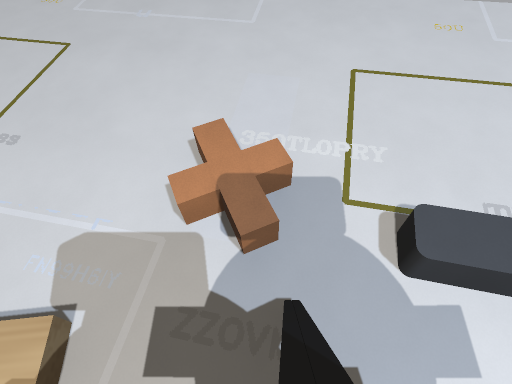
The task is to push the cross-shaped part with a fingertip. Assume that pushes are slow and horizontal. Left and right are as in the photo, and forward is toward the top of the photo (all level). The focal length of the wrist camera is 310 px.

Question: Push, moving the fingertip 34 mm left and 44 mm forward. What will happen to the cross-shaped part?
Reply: It slides, and turns clockwise by about 20° (seen from above).

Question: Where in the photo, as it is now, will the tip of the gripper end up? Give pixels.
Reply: (218, 214)

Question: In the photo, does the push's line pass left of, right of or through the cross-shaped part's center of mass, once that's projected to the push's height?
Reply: Left of it
